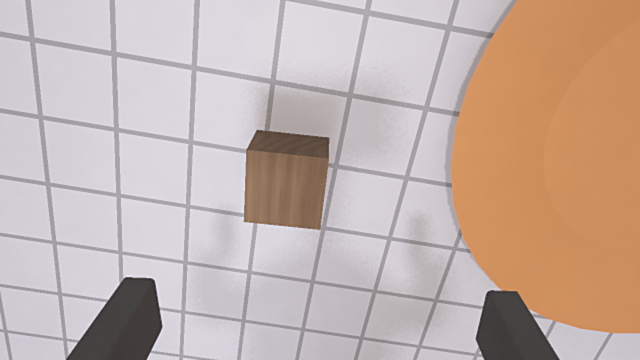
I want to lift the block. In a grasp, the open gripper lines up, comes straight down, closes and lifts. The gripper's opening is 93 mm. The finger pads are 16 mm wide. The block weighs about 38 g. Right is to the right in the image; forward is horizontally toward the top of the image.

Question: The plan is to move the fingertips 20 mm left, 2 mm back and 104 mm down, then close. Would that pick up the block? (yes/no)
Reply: no

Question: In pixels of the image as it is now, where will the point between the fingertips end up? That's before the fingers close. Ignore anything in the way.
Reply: [285, 173]

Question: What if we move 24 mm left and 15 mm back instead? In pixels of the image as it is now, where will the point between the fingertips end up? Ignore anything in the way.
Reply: [242, 348]

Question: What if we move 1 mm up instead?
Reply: [319, 312]

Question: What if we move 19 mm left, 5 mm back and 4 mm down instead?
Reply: [258, 313]

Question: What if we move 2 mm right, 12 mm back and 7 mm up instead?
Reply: [327, 359]
